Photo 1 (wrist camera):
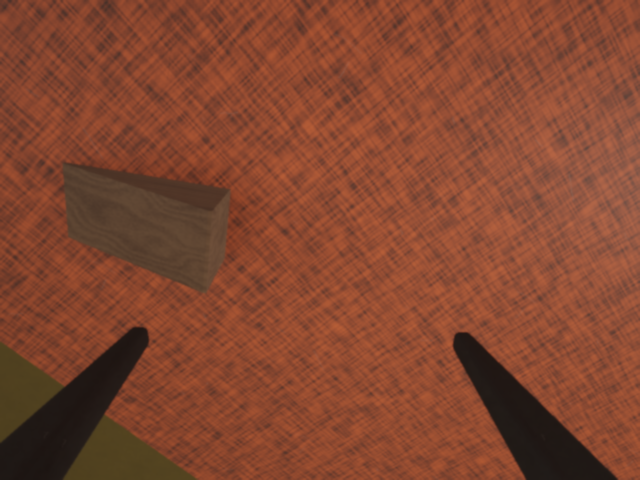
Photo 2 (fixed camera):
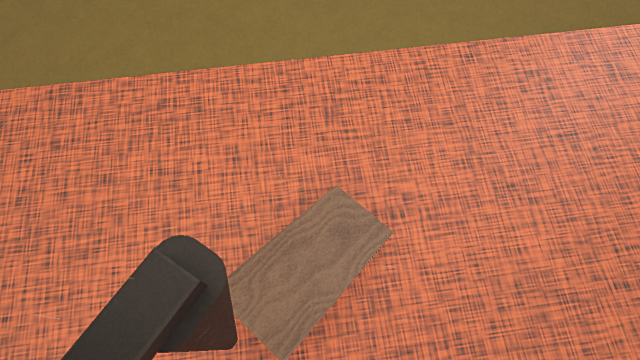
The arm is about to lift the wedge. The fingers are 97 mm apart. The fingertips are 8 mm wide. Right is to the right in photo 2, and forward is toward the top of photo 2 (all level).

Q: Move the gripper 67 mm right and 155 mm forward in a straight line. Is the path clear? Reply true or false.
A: true
